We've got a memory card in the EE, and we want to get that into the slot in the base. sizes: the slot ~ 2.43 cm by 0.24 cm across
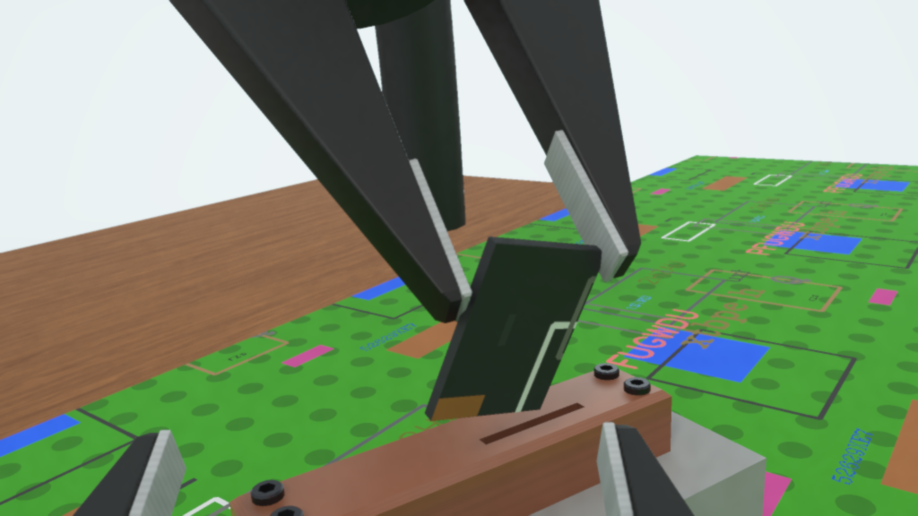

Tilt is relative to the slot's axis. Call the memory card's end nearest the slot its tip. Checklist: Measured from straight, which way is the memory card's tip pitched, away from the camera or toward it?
The tip is pitched 4° away from the camera.
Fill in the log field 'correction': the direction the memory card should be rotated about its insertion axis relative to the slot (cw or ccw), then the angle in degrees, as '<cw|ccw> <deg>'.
cw 2
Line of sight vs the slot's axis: 61°
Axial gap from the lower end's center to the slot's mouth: 12.0 mm
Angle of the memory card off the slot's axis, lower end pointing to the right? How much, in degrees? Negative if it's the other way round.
-21
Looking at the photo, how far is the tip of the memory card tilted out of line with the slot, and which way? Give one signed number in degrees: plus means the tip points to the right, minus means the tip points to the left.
-21°
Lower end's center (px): (484, 412)
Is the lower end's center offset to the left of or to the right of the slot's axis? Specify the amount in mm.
Left, 8.8 mm
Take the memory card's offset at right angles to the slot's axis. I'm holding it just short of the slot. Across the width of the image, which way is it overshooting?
To the left.
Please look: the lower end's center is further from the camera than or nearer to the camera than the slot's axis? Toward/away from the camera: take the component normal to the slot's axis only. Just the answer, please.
Nearer
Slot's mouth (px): (533, 422)
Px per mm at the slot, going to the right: 5.1
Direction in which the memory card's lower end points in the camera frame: [-0.31, 0.89, 0.34]
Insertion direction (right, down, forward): [0.05, 0.96, 0.28]
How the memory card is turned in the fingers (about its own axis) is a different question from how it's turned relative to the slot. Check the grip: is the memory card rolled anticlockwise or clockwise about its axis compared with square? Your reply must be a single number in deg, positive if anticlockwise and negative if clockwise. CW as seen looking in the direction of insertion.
11
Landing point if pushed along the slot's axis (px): (487, 474)
